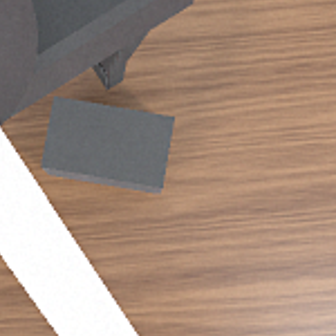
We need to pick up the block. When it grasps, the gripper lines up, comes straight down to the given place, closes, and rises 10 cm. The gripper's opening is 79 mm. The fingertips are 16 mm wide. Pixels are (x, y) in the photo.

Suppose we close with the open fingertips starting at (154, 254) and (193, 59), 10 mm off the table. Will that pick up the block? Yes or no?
Yes
